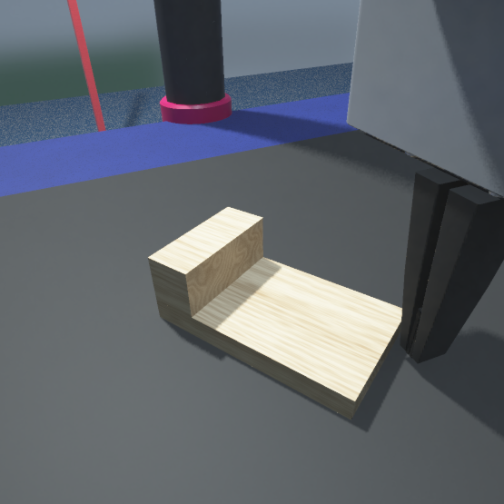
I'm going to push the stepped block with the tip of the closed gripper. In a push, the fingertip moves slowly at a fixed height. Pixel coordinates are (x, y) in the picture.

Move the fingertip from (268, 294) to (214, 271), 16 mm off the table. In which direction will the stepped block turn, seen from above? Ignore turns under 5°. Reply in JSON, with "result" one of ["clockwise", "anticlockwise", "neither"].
{"result": "neither"}
